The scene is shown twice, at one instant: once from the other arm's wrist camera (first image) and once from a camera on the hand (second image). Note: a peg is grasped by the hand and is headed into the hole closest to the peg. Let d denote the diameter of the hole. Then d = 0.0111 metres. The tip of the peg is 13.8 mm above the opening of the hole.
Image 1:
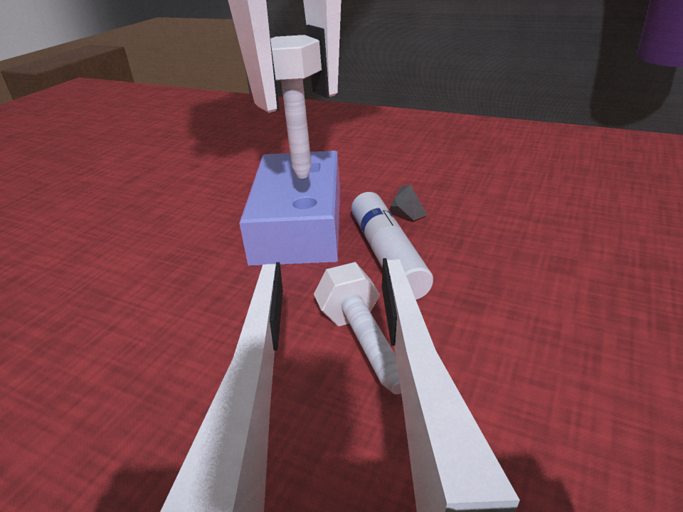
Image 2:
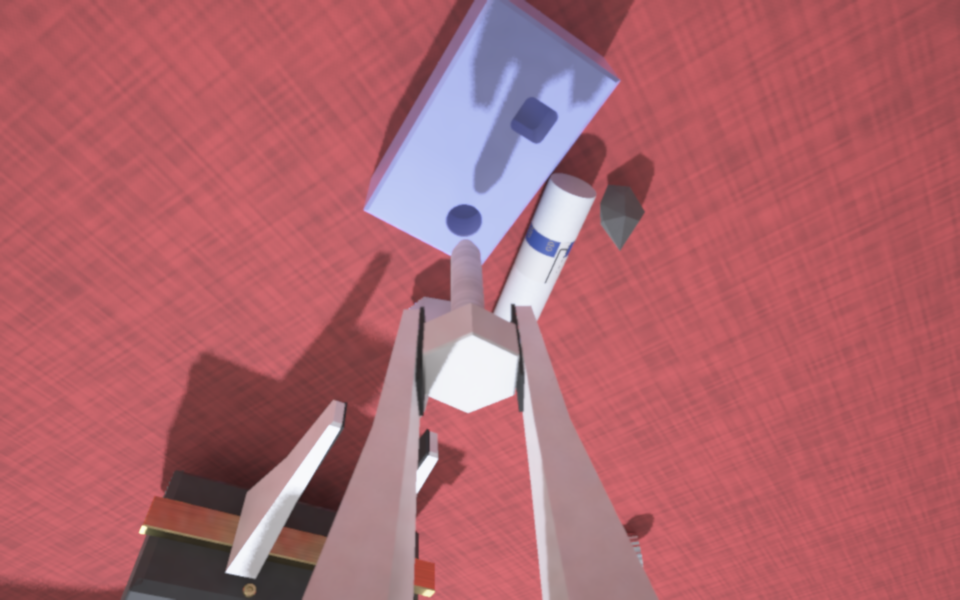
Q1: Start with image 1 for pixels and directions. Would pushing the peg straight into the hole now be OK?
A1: Yes. It's lined up and straight, so push it straight in.

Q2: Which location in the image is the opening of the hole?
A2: (304, 202)

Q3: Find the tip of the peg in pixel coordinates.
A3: (302, 175)

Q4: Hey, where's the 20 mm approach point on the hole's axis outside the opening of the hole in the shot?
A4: (300, 162)

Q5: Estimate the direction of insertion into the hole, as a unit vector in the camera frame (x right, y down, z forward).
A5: [0.06, 0.82, 0.57]

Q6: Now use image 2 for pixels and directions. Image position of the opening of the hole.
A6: (464, 220)

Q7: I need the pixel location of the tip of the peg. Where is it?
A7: (465, 246)

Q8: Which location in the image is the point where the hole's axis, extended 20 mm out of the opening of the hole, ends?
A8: (465, 254)

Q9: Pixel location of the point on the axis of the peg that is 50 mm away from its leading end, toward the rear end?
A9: (469, 358)

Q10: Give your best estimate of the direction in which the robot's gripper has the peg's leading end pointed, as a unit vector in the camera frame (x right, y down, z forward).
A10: [-0.04, -0.58, 0.81]

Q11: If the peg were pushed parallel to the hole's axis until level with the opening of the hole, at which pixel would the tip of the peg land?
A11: (464, 223)

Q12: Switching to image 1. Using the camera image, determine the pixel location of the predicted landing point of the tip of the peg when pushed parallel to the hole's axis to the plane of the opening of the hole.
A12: (305, 203)

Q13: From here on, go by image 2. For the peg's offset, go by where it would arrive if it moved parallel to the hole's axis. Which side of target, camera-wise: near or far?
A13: Far.

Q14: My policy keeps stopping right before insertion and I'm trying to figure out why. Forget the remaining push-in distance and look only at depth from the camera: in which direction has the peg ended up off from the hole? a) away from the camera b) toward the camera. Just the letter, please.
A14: a
